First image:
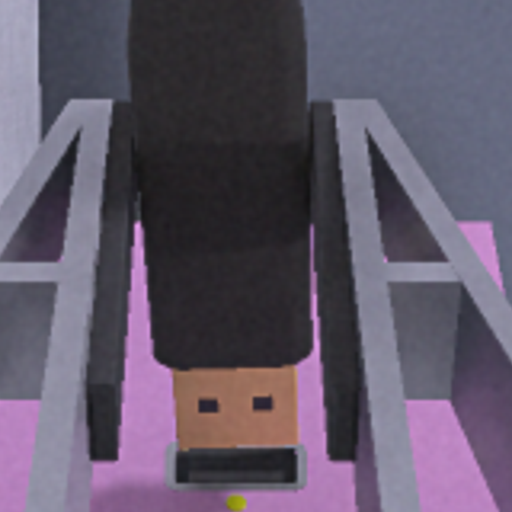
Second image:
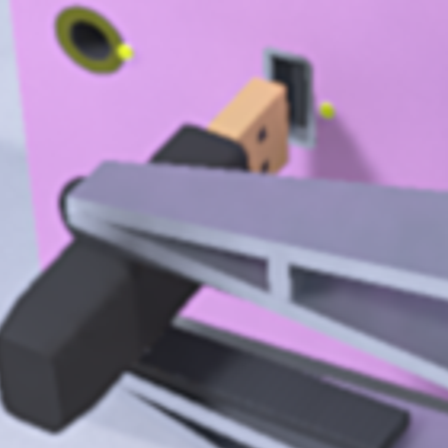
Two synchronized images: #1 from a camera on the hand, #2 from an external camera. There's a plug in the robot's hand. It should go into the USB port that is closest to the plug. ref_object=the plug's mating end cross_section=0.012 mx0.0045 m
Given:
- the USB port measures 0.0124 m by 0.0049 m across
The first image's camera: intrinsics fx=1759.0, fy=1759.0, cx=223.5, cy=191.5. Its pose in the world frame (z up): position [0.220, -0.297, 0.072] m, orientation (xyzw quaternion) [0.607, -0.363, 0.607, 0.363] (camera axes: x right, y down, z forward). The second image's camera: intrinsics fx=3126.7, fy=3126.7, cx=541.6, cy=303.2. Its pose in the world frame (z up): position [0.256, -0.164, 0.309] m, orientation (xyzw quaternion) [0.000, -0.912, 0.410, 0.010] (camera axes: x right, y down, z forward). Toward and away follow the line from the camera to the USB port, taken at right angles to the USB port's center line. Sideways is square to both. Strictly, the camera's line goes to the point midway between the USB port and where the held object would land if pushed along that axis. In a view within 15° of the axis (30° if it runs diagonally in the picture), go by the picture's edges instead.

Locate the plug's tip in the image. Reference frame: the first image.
(238, 433)
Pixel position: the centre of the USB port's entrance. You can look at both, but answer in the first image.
(235, 465)
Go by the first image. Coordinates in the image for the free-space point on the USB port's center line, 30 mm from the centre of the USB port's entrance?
(237, 235)
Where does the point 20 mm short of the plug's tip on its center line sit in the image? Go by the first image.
(229, 270)
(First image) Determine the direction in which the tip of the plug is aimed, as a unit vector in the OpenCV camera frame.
[0.05, 0.84, 0.55]
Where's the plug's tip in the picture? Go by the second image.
(272, 118)
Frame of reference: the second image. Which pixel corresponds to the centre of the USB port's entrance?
(289, 98)
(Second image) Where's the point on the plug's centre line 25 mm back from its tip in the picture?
(159, 242)
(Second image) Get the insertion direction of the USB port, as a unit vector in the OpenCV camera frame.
[0.40, -0.60, 0.69]
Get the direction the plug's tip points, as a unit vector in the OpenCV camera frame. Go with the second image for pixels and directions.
[0.47, -0.61, 0.63]
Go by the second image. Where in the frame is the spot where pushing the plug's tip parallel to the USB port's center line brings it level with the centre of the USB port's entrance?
(289, 97)
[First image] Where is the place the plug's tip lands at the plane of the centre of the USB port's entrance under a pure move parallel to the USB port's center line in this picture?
(237, 465)
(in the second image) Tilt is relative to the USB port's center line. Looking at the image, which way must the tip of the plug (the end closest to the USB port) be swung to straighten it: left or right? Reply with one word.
left
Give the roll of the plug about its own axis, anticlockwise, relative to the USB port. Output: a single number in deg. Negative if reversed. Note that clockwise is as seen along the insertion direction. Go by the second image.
0
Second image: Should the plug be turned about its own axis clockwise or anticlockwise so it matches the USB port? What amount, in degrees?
0°
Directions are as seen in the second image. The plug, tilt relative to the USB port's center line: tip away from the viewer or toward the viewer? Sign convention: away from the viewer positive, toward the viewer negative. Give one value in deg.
-5
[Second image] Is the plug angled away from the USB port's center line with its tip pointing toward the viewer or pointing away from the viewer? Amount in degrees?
toward, 5°
